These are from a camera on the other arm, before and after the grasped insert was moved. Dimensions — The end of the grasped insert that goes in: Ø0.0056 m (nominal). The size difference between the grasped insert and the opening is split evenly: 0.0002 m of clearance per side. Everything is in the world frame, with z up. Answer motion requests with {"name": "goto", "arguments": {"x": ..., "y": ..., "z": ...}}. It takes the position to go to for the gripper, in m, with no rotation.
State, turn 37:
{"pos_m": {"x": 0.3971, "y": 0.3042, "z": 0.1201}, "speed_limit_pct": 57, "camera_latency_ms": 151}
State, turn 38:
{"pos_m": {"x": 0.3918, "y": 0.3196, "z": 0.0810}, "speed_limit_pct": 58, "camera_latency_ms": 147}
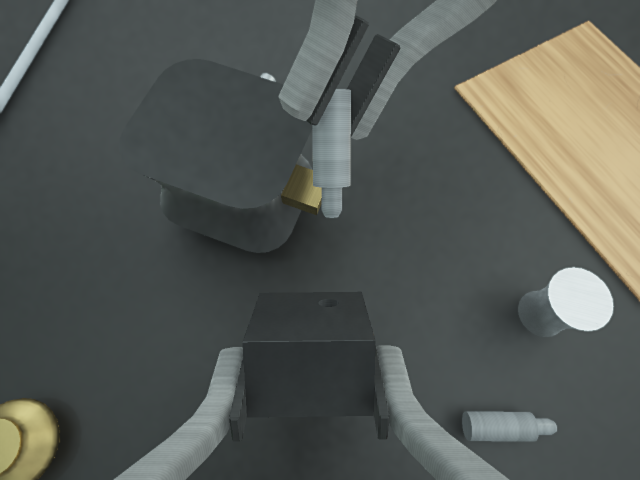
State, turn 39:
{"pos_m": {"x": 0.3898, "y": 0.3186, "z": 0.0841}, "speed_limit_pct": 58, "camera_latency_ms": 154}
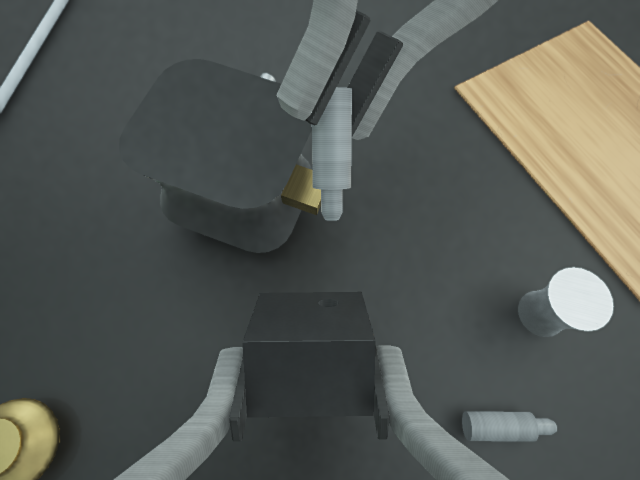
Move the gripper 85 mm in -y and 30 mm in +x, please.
{"name": "goto", "arguments": {"x": 0.4198, "y": 0.2336, "z": 0.0841}}
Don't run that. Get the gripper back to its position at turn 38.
{"name": "goto", "arguments": {"x": 0.3918, "y": 0.3196, "z": 0.0810}}
